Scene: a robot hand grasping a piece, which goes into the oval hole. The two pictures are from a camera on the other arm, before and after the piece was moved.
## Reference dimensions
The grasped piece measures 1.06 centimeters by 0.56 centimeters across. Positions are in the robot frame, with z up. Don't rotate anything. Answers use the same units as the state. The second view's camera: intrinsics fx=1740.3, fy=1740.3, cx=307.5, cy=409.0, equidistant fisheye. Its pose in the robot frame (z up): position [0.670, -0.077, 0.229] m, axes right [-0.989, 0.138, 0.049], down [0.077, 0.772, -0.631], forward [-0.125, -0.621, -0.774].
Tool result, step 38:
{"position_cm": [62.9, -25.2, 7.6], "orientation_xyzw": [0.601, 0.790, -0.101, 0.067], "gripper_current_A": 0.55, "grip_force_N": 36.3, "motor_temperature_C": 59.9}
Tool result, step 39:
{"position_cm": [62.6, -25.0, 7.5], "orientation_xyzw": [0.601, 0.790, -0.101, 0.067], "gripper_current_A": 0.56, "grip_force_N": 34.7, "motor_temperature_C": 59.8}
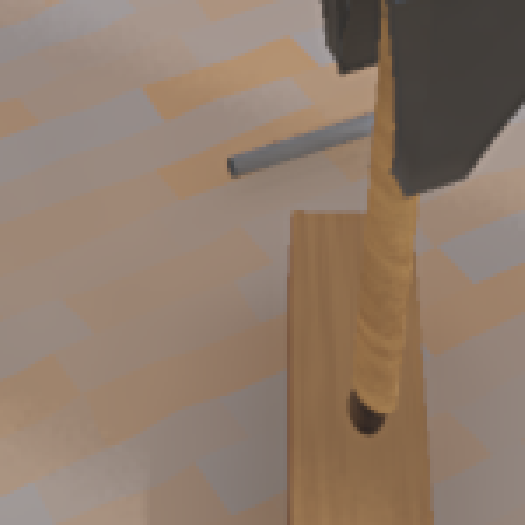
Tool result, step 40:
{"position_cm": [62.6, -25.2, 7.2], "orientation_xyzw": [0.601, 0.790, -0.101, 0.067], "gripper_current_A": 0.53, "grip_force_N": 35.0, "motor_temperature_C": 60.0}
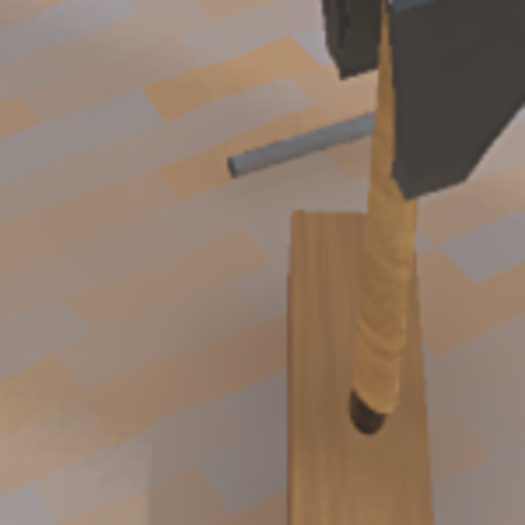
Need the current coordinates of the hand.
[62.6, -25.2, 7.2]
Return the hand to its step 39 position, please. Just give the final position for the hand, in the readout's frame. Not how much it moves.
[62.6, -25.0, 7.5]
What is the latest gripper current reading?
0.53 A
